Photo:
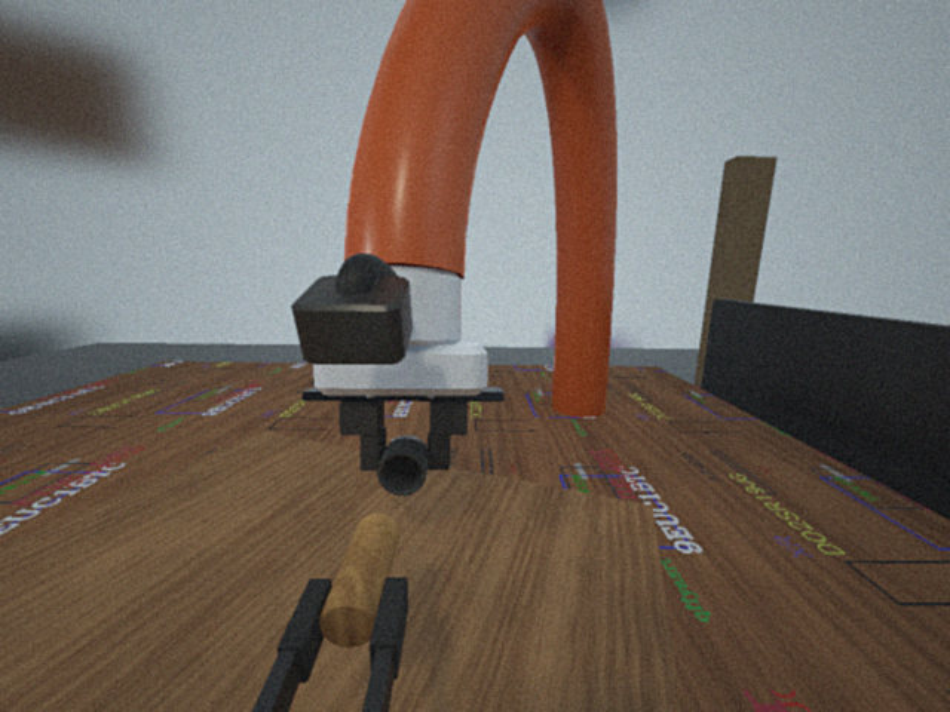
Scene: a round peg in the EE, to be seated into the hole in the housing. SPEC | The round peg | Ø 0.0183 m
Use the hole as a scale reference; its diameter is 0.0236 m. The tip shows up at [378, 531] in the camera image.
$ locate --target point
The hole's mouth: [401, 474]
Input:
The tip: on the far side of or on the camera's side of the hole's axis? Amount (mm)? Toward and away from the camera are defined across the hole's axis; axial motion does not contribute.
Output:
10.1 mm to the camera's side

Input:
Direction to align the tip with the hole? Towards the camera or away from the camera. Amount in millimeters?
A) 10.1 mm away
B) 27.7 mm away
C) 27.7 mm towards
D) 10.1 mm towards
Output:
A
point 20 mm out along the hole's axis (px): [395, 495]
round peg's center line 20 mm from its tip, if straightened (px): [367, 567]
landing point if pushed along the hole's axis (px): [401, 458]
